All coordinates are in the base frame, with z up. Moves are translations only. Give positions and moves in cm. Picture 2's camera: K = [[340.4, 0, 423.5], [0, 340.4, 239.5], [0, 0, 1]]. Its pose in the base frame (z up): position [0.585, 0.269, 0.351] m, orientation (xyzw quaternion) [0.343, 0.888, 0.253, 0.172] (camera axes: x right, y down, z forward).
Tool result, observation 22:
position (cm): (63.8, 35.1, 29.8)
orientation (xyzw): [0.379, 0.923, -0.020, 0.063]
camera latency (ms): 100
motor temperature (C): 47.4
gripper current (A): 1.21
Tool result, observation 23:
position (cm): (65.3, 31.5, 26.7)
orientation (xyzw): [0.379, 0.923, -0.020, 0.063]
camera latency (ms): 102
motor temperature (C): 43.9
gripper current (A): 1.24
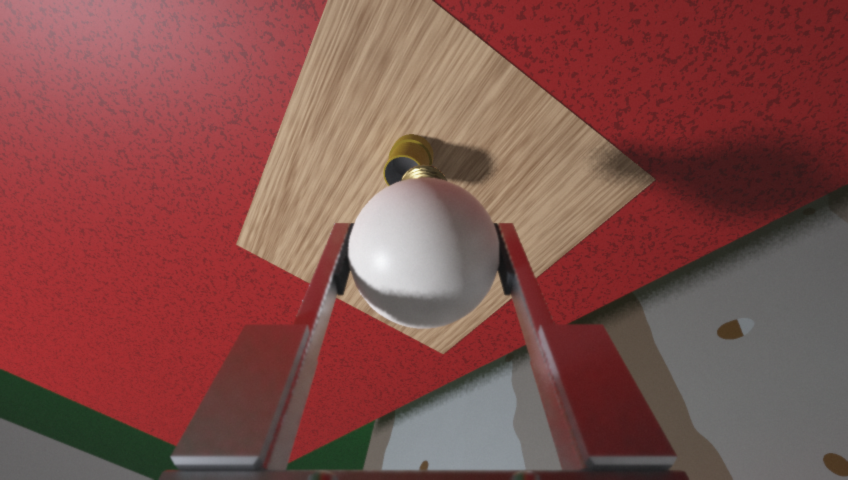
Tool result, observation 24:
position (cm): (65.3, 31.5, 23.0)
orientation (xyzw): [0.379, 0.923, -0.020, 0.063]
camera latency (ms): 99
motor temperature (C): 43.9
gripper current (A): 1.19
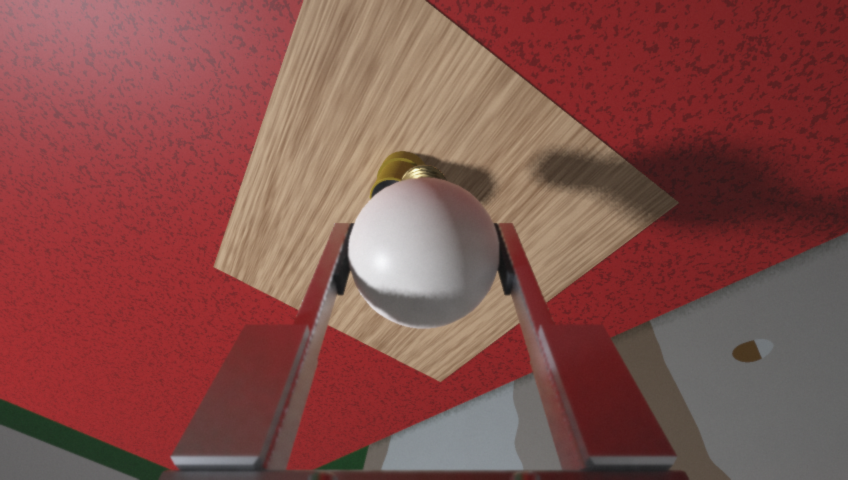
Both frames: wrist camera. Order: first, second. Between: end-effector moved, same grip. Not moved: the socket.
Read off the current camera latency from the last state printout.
99 ms
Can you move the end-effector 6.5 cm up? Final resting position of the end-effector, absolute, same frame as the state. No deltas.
(65.3, 31.5, 29.5)
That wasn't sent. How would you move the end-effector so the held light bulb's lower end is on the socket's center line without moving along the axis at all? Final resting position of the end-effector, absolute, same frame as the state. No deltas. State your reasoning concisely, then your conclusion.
Now at (65.3, 31.5, 23.0)
Move by (2.9, -0.1, 0.0)
x: 65.3 + 2.9 = 68.2
y: 31.5 - 0.1 = 31.4
z: 23.0 + 0.0 = 23.0
Final answer: (68.2, 31.4, 23.0)
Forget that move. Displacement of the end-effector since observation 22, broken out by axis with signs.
(1.5, -3.6, -6.8)
